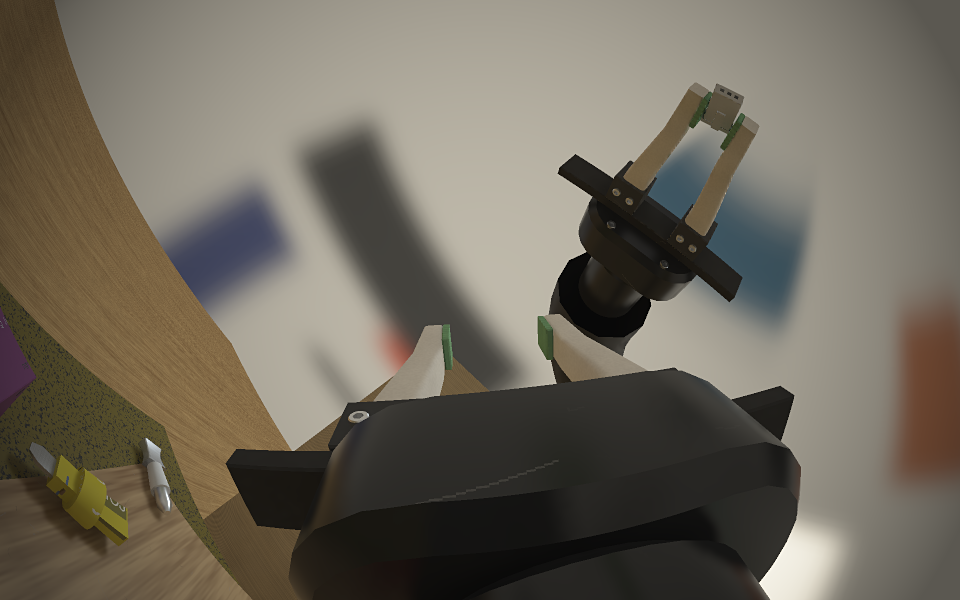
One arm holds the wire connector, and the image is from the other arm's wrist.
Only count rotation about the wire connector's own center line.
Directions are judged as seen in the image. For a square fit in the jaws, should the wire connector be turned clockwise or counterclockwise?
Clockwise

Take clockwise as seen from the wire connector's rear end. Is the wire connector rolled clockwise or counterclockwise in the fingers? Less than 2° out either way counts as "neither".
Clockwise
